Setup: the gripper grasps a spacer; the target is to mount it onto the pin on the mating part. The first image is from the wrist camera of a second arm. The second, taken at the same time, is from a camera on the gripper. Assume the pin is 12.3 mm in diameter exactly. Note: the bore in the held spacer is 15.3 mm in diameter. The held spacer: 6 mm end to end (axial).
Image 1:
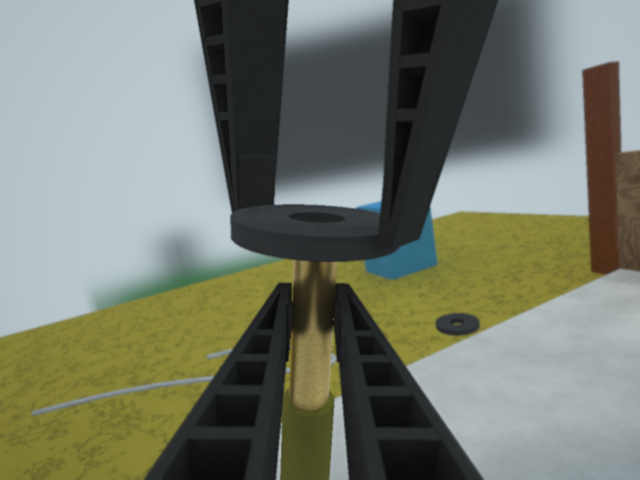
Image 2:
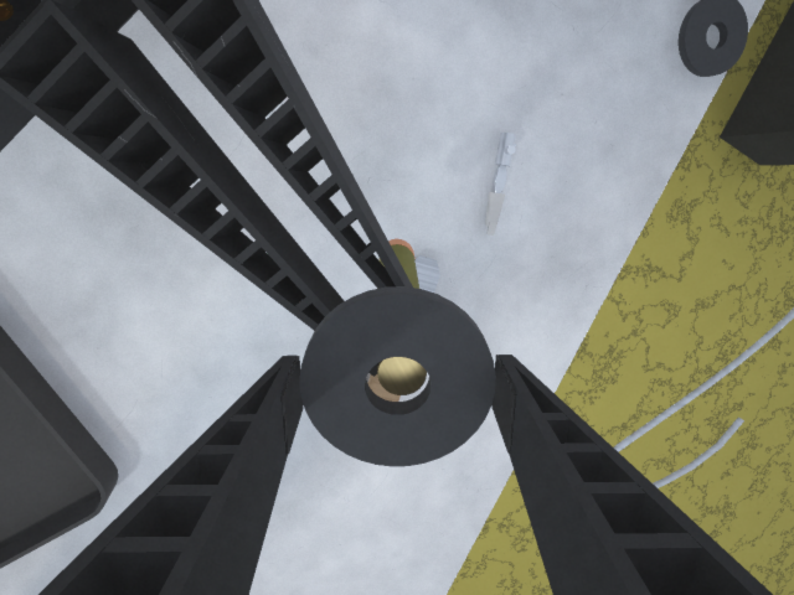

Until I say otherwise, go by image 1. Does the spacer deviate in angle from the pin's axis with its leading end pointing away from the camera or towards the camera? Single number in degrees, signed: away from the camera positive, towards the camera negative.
0
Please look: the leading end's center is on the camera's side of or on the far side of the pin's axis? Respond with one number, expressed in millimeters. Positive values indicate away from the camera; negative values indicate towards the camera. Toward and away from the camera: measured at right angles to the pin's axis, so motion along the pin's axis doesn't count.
-2.3
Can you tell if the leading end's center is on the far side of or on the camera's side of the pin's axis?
Camera's side
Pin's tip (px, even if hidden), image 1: (316, 248)
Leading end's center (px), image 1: (315, 237)
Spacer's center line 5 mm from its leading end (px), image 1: (316, 219)
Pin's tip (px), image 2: (402, 374)
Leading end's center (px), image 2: (397, 374)
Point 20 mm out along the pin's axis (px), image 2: (404, 420)
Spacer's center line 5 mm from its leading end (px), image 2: (397, 385)
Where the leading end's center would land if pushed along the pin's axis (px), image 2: (397, 367)
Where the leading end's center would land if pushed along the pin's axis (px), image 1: (315, 250)
